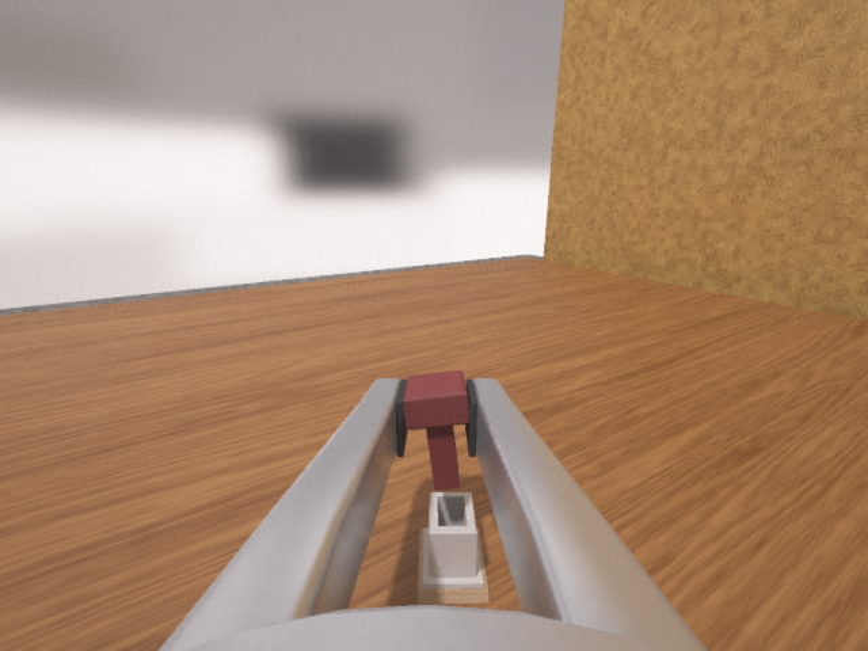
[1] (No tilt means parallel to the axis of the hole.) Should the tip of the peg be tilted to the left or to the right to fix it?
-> The tip should be tilted to the left.
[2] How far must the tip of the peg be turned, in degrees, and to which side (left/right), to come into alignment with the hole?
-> 7.0 degrees, left
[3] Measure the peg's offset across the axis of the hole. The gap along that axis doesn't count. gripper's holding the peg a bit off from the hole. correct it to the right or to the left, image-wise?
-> to the right
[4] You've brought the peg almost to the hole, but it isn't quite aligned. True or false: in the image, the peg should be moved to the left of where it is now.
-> False
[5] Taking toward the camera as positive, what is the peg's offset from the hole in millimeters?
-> -3 mm
